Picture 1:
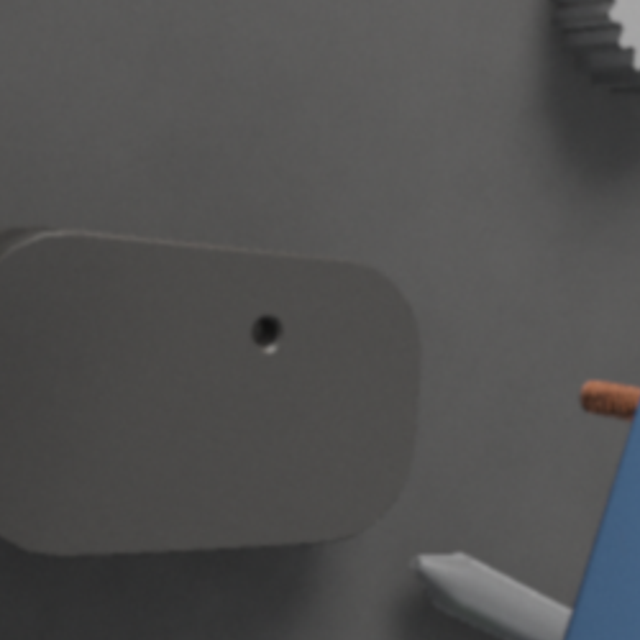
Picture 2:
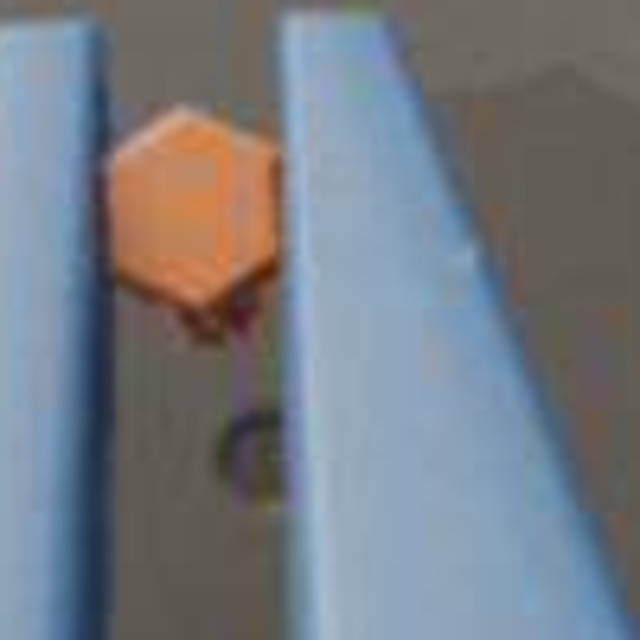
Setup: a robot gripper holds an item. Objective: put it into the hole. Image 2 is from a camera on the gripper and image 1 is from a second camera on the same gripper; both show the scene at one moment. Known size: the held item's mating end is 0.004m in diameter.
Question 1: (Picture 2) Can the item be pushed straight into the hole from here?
Yes. It's lined up and straight, so push it straight in.
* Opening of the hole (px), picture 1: (267, 333)
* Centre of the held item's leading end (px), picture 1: (591, 397)
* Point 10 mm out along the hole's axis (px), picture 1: (298, 340)
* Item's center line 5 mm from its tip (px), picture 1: (621, 402)
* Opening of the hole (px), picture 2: (267, 459)
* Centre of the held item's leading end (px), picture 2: (216, 300)
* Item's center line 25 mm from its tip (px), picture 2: (191, 212)
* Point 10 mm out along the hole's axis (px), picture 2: (263, 445)
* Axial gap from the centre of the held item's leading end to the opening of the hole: 76 mm
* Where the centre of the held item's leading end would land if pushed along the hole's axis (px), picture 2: (265, 455)
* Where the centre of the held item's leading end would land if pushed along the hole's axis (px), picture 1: (267, 332)
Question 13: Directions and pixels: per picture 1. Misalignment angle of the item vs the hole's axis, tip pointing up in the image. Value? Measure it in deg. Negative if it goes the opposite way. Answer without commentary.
0
